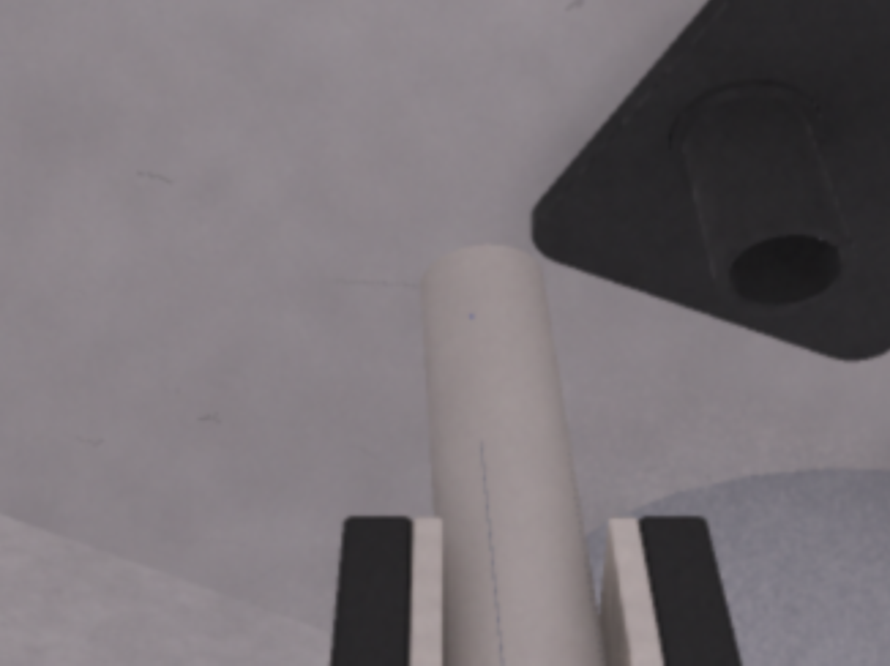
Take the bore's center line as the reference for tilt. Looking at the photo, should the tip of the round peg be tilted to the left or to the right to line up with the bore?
To the right.

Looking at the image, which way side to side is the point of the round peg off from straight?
Left

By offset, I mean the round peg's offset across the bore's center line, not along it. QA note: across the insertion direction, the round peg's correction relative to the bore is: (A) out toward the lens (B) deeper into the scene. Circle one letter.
B

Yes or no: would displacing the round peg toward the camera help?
No

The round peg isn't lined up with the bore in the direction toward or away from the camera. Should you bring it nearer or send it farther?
Farther

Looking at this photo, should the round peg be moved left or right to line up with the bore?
It should be moved right.

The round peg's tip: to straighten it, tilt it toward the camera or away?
Away, by 3°.
